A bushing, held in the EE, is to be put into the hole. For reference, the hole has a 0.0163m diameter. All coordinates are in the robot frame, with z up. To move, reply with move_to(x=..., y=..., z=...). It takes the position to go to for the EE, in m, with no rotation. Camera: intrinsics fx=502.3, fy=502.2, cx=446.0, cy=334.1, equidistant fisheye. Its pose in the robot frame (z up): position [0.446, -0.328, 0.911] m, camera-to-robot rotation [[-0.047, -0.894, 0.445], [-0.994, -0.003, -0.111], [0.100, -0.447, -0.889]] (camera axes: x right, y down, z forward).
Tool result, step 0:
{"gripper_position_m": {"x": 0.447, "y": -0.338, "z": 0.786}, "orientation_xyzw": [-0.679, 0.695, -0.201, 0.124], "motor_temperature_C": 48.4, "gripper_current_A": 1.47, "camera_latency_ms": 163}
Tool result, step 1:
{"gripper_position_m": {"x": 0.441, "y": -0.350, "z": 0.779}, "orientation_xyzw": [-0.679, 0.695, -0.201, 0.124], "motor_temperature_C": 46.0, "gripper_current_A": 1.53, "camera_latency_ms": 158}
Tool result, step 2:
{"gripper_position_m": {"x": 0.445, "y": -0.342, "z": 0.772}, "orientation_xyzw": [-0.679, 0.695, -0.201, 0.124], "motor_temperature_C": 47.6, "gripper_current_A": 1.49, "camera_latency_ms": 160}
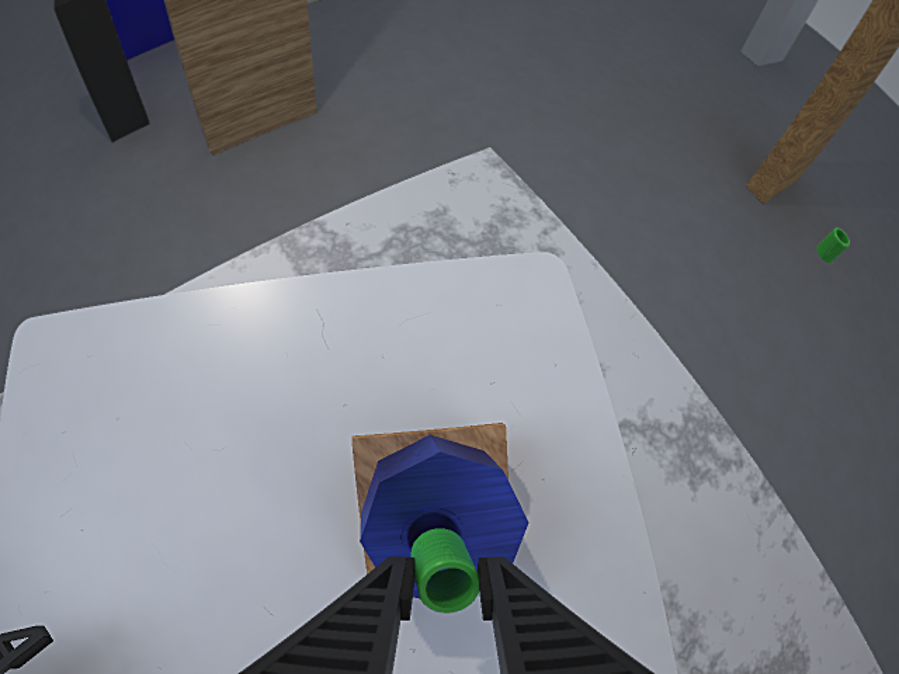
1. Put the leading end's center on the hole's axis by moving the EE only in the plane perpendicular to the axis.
move_to(x=0.445, y=-0.342, z=0.772)

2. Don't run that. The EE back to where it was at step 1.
move_to(x=0.441, y=-0.350, z=0.779)

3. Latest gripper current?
1.49 A
